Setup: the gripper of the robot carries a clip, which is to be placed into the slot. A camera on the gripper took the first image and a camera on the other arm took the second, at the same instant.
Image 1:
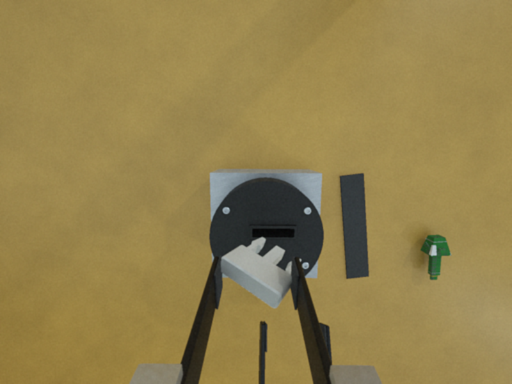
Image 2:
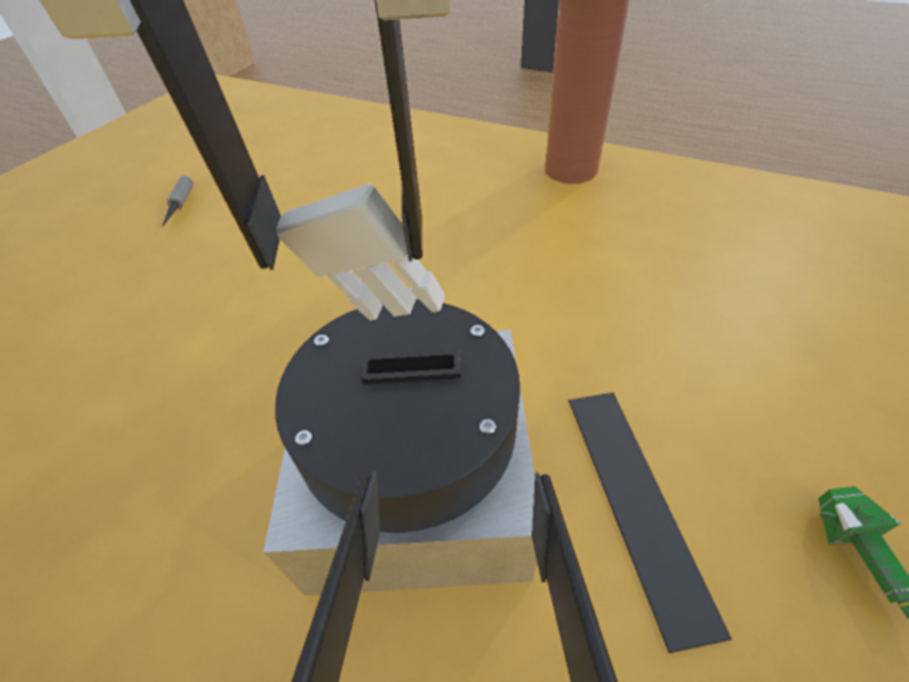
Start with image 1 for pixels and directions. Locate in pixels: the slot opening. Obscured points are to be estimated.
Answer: x=273, y=233
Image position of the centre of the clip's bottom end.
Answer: x=279, y=252
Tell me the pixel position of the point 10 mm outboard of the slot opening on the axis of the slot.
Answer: x=274, y=236
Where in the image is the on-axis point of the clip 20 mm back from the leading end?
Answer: x=267, y=262
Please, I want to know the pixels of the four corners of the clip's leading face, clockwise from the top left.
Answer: x=261, y=236, x=301, y=259, x=297, y=268, x=258, y=245
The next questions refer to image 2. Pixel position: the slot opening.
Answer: x=410, y=364
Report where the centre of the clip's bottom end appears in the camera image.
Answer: x=405, y=307
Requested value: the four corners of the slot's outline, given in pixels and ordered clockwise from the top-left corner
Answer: x=367, y=359, x=454, y=354, x=455, y=368, x=366, y=374
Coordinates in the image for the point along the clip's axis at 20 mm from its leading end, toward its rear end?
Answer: x=373, y=270
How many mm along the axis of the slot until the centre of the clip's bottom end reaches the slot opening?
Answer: 35.3 mm
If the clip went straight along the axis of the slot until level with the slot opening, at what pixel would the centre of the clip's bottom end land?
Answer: x=415, y=368
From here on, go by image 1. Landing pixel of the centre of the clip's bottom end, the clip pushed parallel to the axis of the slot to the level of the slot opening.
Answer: x=275, y=235
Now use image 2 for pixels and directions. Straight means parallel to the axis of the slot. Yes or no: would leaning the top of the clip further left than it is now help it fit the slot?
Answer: no
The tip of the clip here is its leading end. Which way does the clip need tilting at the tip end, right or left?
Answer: Left
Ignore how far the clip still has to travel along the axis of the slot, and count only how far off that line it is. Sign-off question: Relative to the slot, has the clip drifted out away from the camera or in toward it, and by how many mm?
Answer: In toward the camera, 2.7 mm
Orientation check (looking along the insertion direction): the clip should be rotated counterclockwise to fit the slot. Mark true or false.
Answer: True
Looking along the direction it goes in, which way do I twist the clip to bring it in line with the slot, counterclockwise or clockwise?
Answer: Twist it 21° counterclockwise.
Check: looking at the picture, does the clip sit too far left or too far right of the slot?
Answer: Too far right
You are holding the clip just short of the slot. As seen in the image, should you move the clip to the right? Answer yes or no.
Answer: No
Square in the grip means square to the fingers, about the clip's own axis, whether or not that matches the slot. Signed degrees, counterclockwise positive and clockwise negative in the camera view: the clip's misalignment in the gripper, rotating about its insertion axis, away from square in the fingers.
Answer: -21°
